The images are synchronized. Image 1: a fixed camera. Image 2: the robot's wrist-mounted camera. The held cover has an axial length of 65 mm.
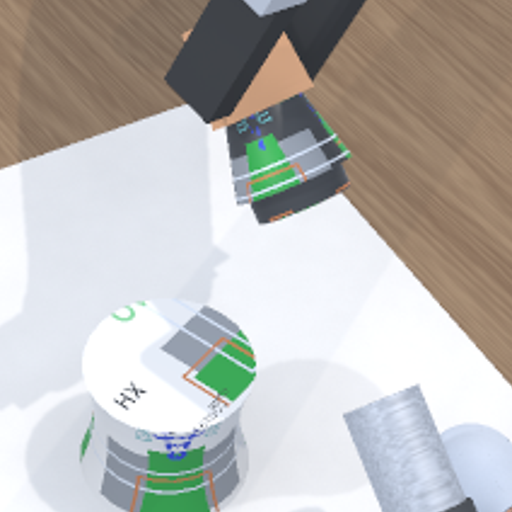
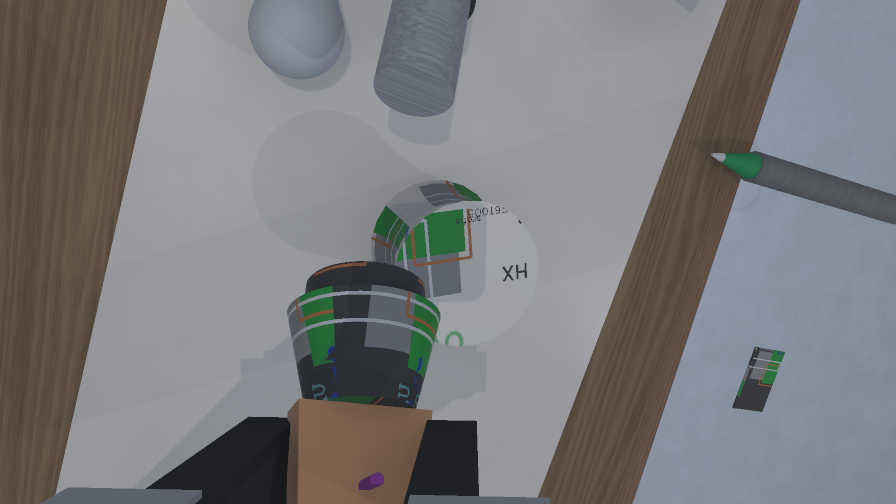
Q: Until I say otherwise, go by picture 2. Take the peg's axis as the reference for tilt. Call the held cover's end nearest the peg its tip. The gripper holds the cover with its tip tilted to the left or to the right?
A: The tip is tilted to the left.

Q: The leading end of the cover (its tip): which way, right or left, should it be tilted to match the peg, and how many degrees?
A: Right, 8°

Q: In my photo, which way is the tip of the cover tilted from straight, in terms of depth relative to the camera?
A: Away from the camera

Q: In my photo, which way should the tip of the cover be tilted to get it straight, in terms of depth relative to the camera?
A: Toward the camera

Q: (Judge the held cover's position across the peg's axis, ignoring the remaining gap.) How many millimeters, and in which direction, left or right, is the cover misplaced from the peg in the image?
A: 2.0 mm, left

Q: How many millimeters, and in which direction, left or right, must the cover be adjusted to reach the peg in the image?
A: 2.0 mm, right

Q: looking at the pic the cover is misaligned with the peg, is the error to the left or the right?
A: to the left
